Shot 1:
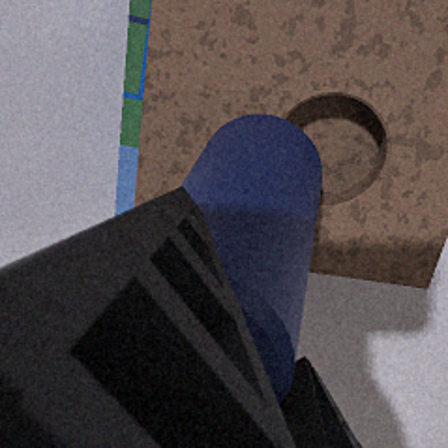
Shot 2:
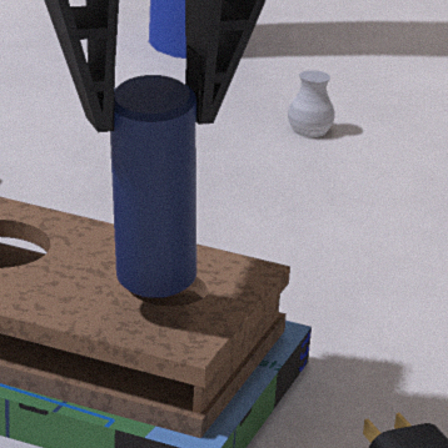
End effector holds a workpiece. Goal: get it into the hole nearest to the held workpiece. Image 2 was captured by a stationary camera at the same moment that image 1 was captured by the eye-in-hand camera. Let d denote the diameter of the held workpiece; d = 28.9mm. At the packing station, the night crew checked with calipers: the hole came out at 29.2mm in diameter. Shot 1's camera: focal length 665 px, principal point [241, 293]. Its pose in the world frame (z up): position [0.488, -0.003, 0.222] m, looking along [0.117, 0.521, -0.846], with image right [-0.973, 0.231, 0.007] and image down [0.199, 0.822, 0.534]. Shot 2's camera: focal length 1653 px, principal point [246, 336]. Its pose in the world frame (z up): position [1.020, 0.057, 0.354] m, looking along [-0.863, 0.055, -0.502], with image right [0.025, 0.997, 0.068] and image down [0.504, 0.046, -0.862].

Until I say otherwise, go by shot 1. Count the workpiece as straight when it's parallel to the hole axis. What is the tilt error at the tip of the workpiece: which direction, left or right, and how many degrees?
Right, 8.9°

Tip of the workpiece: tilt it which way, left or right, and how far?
8.9° to the left

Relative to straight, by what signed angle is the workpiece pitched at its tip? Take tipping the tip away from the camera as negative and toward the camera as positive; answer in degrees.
-3.4°

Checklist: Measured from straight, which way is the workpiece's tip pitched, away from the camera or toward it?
The tip is pitched 3.4° away from the camera.

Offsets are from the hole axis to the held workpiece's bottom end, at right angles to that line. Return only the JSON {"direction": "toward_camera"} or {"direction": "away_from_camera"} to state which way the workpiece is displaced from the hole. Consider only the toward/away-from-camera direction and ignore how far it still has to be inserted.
{"direction": "toward_camera"}

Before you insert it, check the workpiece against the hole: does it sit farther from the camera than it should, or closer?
Closer

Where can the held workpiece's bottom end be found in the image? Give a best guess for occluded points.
[262, 172]

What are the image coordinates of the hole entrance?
[330, 153]

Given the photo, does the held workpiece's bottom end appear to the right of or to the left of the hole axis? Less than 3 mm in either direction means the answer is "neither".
left

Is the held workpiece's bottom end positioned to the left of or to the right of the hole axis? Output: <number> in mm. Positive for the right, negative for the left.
-17

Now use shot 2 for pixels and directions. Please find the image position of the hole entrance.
[168, 285]

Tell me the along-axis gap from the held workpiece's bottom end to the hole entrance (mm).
13 mm

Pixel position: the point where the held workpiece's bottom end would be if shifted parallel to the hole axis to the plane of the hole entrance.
[155, 307]

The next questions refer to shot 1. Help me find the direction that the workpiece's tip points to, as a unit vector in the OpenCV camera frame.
[0.16, -0.51, 0.85]

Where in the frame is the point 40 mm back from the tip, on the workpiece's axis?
[233, 249]

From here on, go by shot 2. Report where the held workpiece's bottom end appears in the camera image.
[156, 276]

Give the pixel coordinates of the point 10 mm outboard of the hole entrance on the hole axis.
[169, 262]

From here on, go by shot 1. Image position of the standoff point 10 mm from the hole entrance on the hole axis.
[335, 168]

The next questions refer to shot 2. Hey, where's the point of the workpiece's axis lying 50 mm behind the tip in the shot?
[153, 159]

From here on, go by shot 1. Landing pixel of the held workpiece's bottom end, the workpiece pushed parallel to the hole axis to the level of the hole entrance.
[260, 152]
